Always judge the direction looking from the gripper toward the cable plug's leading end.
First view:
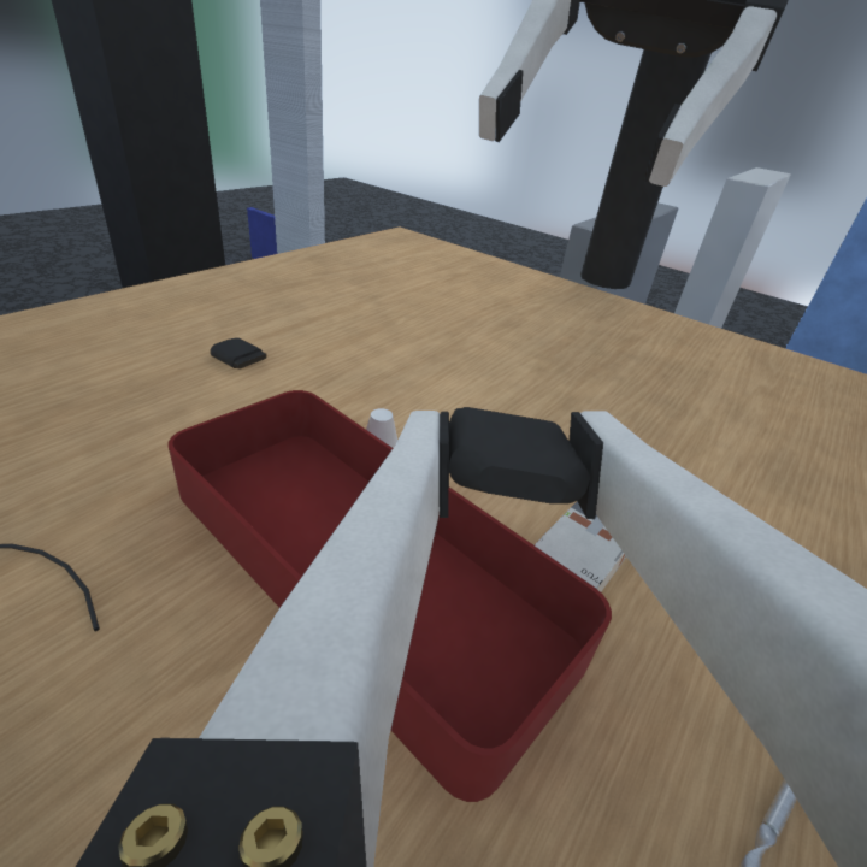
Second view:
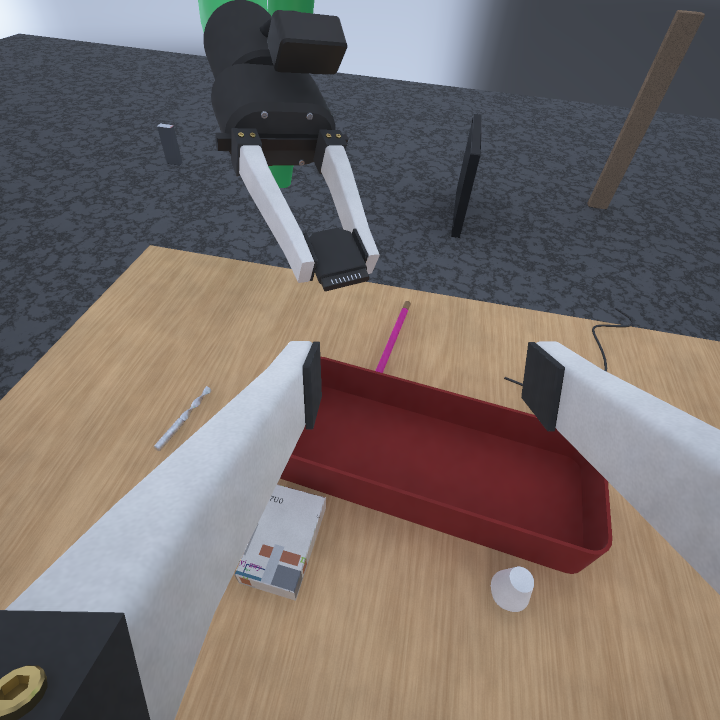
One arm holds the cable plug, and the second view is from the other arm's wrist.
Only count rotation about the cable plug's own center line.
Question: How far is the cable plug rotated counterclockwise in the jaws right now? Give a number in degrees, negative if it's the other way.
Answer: -10

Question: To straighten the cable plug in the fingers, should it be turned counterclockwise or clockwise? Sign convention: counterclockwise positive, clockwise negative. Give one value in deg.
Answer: 10

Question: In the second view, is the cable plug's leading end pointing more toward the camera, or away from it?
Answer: Toward
